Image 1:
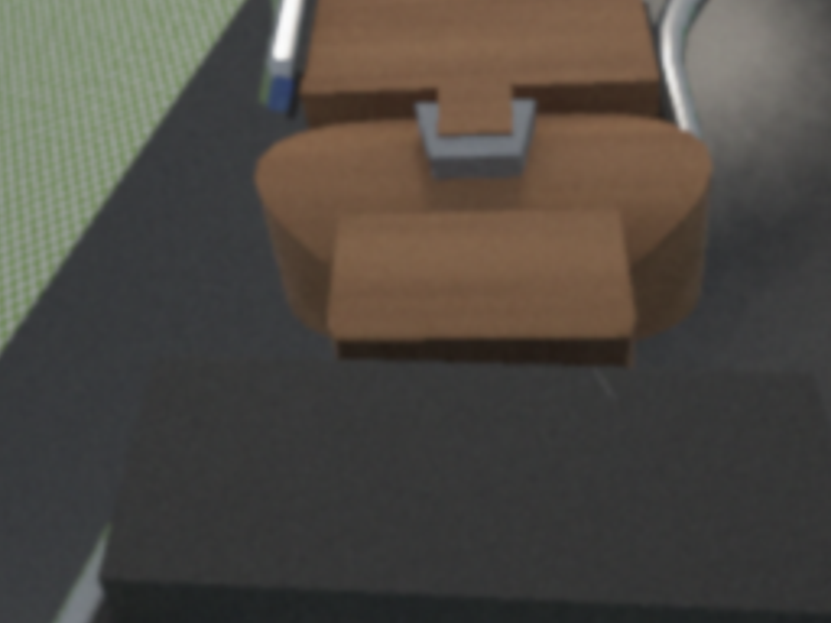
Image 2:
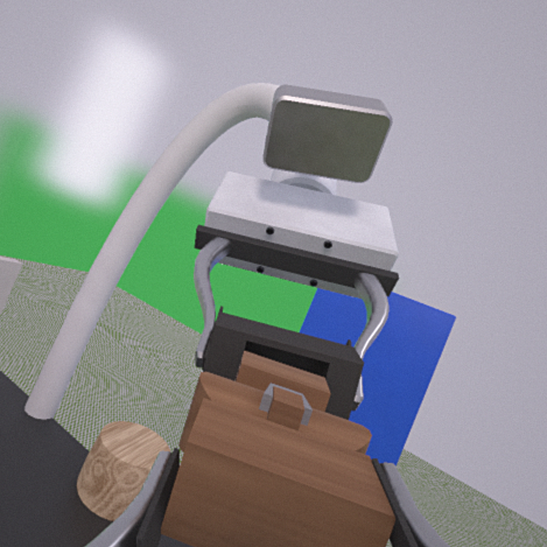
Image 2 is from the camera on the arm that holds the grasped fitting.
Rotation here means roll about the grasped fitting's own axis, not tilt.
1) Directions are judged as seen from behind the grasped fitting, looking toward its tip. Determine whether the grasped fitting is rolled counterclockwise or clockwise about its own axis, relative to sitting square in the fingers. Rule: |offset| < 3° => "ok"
clockwise

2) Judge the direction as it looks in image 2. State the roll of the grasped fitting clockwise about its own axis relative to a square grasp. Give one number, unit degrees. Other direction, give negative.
18

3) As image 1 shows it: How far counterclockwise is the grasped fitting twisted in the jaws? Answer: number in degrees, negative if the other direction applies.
18

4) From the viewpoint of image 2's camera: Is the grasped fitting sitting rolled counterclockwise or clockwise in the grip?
clockwise
